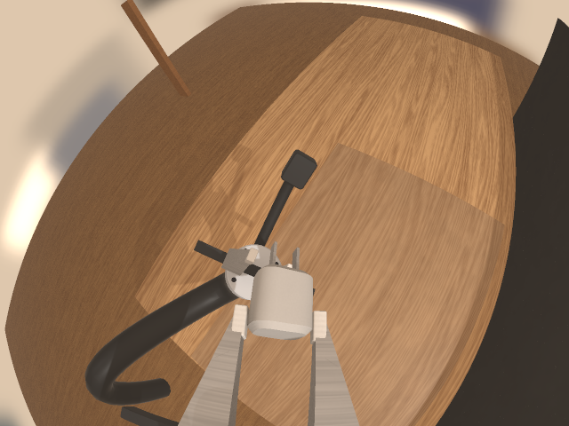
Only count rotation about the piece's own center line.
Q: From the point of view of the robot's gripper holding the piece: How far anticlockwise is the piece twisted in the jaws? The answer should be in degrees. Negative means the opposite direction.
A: -18

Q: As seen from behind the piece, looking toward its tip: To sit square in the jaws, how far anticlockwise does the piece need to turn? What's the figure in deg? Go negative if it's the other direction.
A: 18
